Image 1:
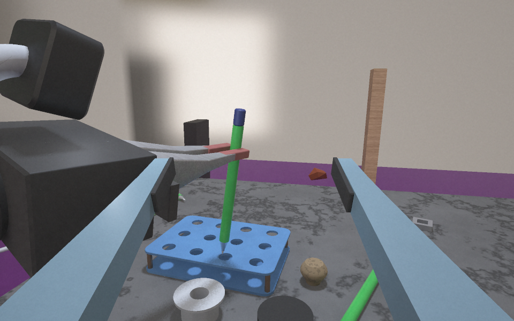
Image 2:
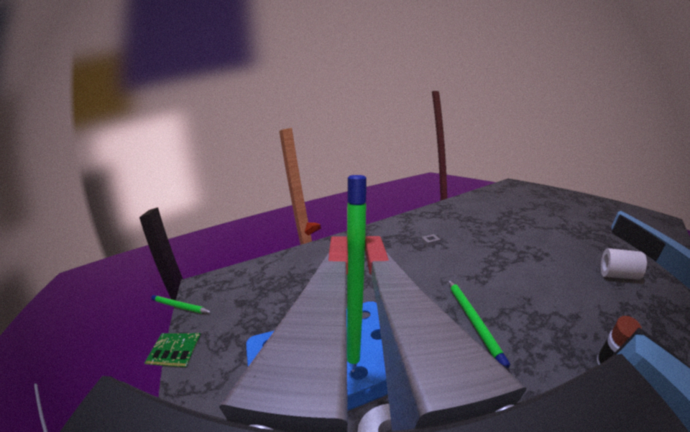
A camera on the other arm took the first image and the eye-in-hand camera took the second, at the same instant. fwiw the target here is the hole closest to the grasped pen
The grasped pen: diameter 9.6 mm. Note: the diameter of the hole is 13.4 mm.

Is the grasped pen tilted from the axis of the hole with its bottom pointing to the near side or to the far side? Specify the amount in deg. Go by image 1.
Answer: Far side, 4°
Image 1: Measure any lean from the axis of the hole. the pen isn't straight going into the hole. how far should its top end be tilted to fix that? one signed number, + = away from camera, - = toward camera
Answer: +4°
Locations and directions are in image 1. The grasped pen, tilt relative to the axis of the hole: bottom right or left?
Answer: Left
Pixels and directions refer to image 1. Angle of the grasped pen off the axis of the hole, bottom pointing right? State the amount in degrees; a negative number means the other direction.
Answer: -7
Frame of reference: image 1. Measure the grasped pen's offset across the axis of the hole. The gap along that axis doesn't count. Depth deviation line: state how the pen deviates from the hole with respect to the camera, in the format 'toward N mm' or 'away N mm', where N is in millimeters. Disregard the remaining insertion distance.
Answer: away 3.4 mm
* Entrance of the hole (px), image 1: (225, 256)
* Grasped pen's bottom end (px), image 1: (222, 253)
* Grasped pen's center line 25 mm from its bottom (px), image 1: (225, 230)
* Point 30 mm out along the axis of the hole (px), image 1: (225, 227)
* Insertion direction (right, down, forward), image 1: [-0.01, 0.97, 0.23]
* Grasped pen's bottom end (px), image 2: (353, 371)
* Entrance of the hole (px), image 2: (359, 372)
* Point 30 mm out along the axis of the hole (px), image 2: (354, 347)
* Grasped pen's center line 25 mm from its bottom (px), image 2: (353, 349)
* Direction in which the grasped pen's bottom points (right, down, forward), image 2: [0.00, 0.96, 0.28]
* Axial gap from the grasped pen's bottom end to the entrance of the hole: 0.0015 m
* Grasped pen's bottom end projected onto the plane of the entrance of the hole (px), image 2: (353, 372)
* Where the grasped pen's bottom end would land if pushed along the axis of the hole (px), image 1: (222, 254)
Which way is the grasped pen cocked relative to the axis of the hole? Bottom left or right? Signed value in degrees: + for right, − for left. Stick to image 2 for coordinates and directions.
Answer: -8
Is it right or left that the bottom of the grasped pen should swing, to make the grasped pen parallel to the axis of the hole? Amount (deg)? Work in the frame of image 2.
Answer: Right, 8°
